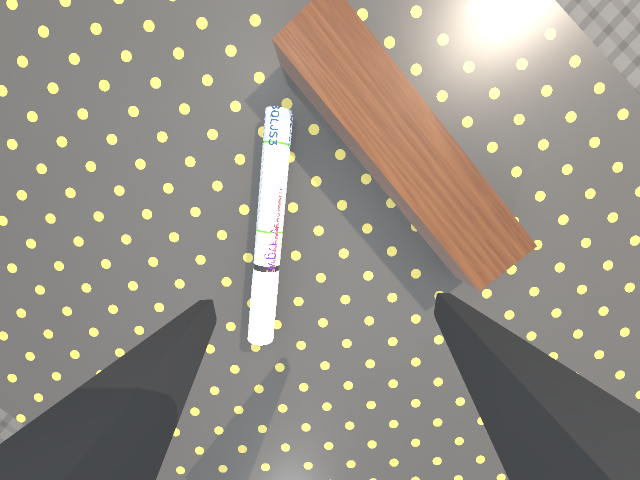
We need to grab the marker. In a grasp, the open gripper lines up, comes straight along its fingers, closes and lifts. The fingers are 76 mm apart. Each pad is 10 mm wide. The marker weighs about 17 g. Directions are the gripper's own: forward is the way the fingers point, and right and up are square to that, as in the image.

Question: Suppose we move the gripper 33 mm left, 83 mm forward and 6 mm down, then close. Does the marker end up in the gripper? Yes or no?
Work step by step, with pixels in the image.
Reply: Open fingertips: (207, 237) and (330, 233)
Their height above the table: 6 mm
Way in: clear.
The fingers overlap it by 12 mm from their tips.
Width at the pads: 16 mm
Once gripped, the pads press on it about 5° from head-on.
Weight: about 17 g
Center of mass: (269, 232)
The pads can hold that.
Answer: Yes

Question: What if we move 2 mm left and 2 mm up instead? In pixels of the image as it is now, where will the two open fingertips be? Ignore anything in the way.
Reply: (208, 304) and (431, 297)

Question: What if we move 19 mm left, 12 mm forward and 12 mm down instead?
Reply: (182, 316) and (372, 310)

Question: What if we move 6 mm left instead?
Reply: (197, 310) and (417, 303)

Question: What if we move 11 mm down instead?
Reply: (220, 334) and (431, 328)
